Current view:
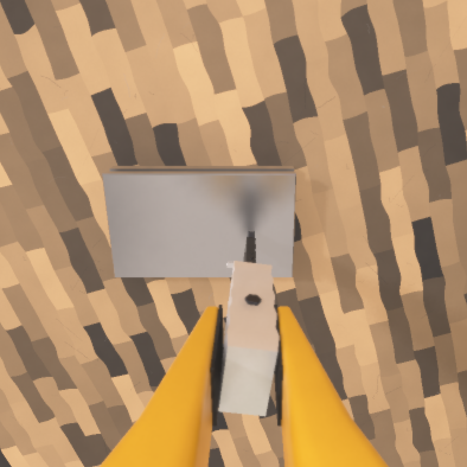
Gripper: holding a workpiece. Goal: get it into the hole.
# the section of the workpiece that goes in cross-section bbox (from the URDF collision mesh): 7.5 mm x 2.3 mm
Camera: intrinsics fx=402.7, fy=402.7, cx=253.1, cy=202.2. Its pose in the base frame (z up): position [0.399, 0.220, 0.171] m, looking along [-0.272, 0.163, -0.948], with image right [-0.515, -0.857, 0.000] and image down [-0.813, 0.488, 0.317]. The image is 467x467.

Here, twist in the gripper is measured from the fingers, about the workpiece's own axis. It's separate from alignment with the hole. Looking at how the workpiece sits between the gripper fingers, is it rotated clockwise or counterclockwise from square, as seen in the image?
Clockwise

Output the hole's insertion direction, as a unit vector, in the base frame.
[0.00, 0.00, -1.00]

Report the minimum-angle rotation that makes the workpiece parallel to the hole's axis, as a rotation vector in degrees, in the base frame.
[0, 0, 0]

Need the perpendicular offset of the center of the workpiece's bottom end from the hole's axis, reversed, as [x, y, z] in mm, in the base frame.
[-1.6, 0.2, 0.0]
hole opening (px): [251, 239]
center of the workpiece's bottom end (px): [249, 239]
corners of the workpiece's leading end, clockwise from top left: [248, 230], [253, 231], [251, 248], [245, 247]
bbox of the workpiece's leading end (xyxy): [245, 230, 253, 248]
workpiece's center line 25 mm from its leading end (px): [249, 268]
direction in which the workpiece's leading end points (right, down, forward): [0.00, -0.32, 0.95]
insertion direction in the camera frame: [0.00, -0.32, 0.95]
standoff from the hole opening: 3 mm
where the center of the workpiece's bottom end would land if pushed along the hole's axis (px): [249, 236]
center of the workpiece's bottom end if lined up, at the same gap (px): [251, 242]
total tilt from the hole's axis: 0°
